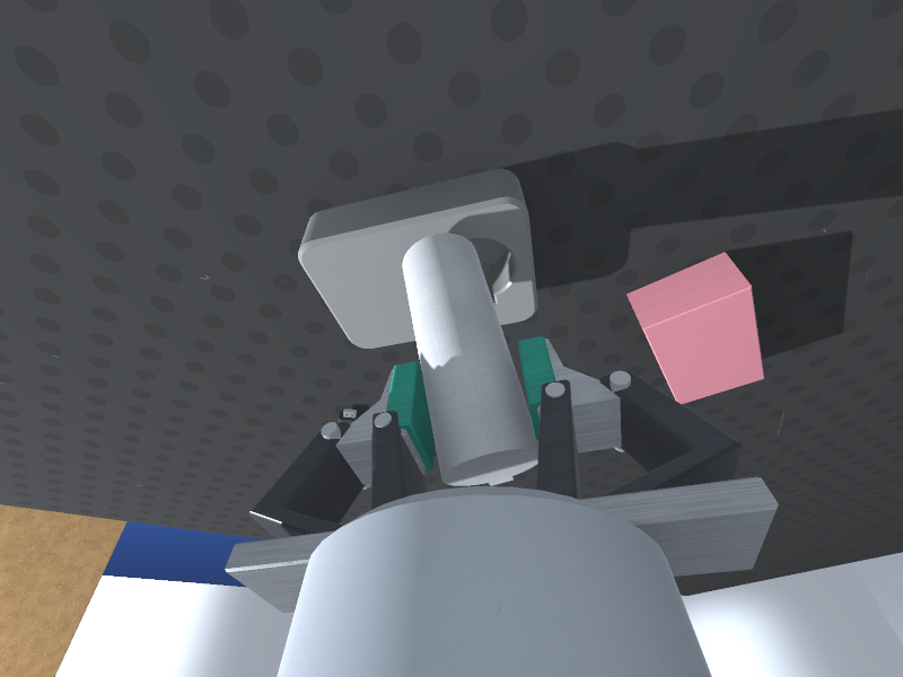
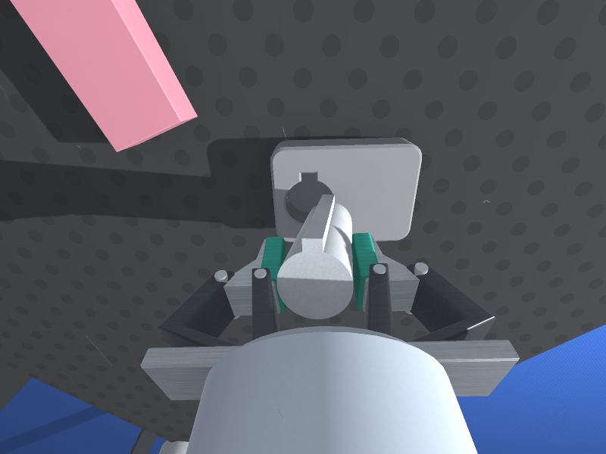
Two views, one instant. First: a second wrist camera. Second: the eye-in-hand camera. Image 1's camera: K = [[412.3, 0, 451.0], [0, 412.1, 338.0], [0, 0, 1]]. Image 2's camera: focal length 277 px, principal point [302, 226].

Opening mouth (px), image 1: [477, 271]
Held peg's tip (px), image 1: [439, 262]
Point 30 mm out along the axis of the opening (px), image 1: [483, 327]
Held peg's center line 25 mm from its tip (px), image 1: [453, 315]
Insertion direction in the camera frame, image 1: [-0.04, -0.75, 0.66]
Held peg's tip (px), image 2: [329, 223]
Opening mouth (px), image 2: [309, 203]
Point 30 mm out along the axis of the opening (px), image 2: [308, 225]
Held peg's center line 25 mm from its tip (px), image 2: [325, 237]
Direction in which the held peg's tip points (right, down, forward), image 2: [0.16, -0.31, 0.94]
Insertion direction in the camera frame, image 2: [0.02, -0.46, 0.89]
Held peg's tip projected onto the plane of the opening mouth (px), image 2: [328, 220]
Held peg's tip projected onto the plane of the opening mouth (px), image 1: [439, 254]
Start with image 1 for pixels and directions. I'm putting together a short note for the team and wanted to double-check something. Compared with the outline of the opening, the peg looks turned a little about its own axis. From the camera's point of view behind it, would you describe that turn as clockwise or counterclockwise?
Counterclockwise
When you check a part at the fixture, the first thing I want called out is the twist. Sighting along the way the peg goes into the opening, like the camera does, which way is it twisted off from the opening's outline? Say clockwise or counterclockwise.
counterclockwise
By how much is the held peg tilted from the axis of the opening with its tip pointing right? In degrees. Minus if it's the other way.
-9
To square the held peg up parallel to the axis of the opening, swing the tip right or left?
Right
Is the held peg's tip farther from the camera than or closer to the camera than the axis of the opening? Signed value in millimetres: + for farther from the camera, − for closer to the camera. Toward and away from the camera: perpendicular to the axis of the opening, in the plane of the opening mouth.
-9.7
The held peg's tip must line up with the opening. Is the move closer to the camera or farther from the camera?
Farther
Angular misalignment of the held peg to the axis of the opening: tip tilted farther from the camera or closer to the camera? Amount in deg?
8° closer
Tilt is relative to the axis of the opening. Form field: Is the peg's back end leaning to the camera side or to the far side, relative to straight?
The back end leans 8° to the far side.
